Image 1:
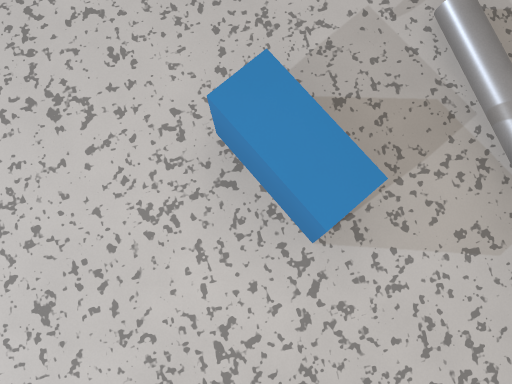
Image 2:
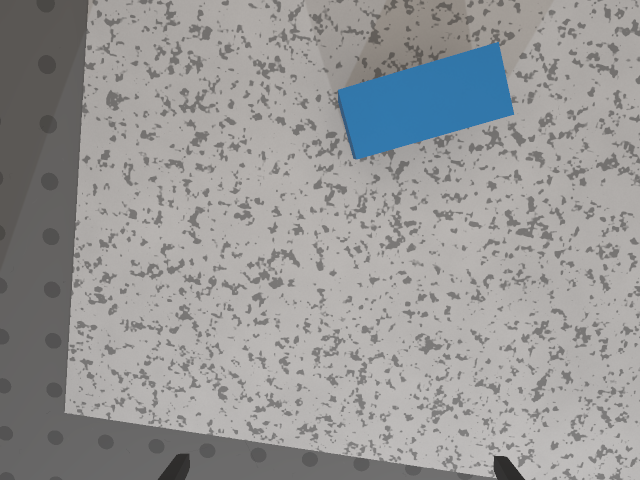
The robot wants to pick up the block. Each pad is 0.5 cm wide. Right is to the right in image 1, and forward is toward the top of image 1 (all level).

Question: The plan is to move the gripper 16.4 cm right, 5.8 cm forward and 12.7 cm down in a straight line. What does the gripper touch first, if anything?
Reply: The block
